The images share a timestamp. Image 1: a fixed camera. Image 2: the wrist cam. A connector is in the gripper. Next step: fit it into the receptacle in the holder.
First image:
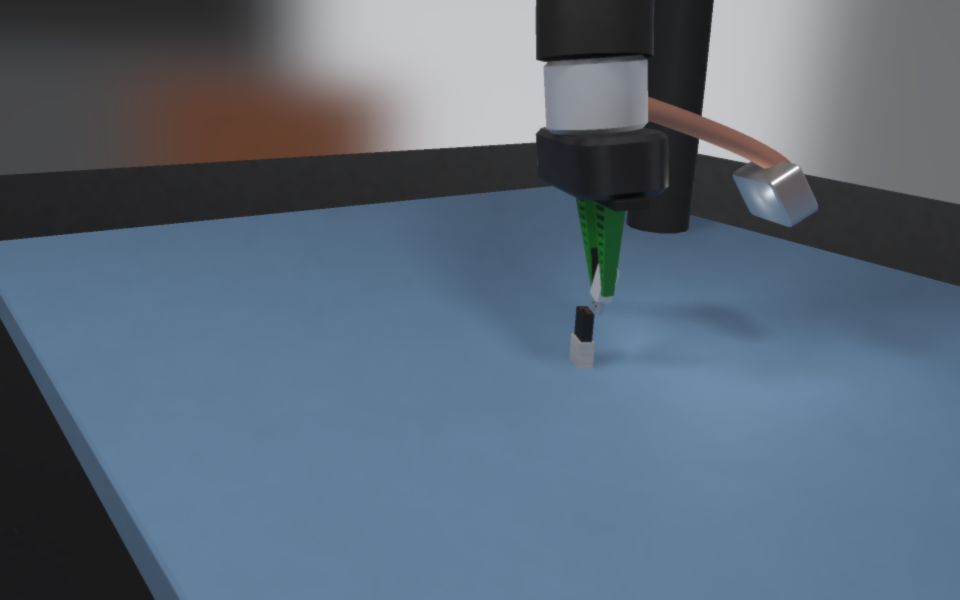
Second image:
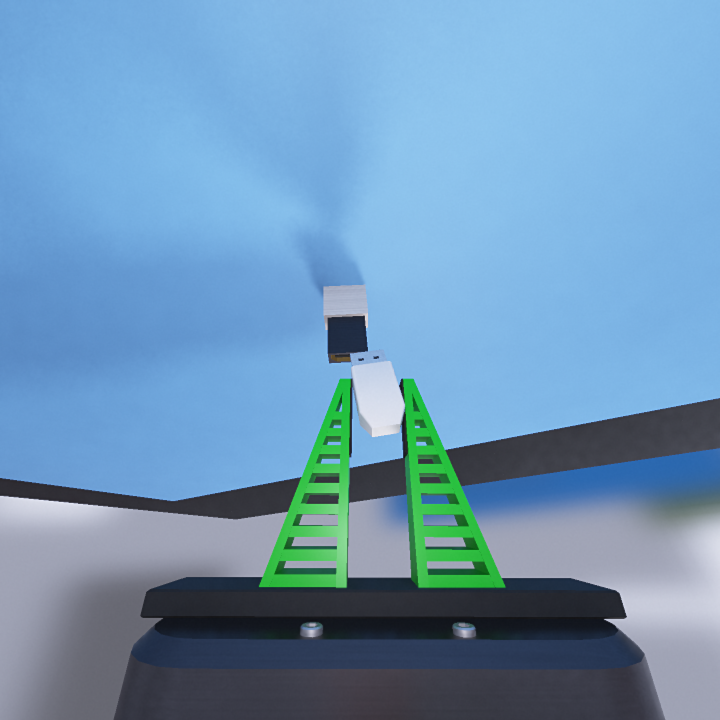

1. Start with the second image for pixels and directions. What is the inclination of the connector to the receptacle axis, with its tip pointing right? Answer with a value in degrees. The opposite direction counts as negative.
-6.3
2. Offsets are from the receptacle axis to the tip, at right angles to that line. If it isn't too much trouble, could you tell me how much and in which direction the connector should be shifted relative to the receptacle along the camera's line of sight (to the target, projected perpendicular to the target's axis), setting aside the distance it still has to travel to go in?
4.5 mm away from the camera
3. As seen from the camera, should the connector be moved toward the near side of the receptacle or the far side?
far
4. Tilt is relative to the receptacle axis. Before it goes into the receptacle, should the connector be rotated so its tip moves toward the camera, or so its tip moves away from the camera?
It should be rotated so its tip moves toward the camera.
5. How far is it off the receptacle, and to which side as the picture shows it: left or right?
7.9 mm to the right
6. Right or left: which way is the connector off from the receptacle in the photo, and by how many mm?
Right, 7.9 mm
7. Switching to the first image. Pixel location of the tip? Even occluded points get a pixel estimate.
[595, 310]
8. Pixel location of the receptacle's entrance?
[585, 310]
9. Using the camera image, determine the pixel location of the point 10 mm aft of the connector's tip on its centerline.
[600, 297]
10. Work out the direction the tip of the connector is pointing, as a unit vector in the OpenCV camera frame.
[-0.22, 0.90, 0.38]
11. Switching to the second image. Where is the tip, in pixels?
[366, 354]
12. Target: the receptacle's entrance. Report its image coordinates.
[348, 357]
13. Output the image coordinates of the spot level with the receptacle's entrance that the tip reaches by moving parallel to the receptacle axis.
[366, 350]
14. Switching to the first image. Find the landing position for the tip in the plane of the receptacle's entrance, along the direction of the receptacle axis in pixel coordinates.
[595, 313]
